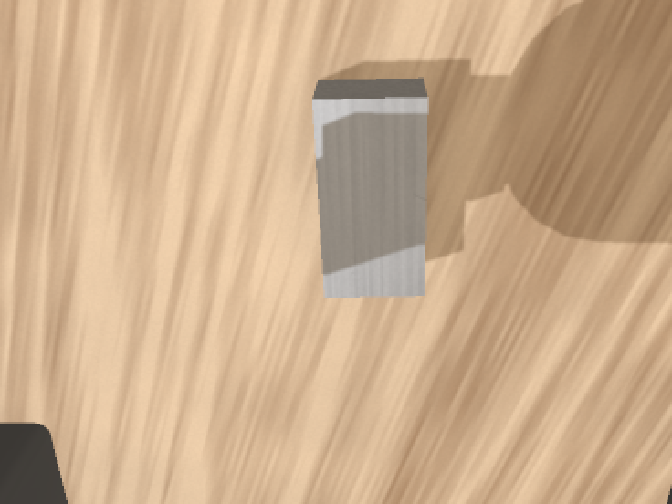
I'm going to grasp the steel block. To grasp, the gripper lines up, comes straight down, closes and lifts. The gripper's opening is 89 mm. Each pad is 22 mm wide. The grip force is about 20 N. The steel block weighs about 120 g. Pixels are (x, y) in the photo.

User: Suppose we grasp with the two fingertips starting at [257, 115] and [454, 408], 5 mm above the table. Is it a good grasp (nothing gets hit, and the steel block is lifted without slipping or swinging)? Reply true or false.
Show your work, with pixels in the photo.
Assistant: Way in: clear.
The fingers overlap it by 10 mm from their tips.
They meet a corner or a slope.
That's too steep for friction to hold.
Answer: false
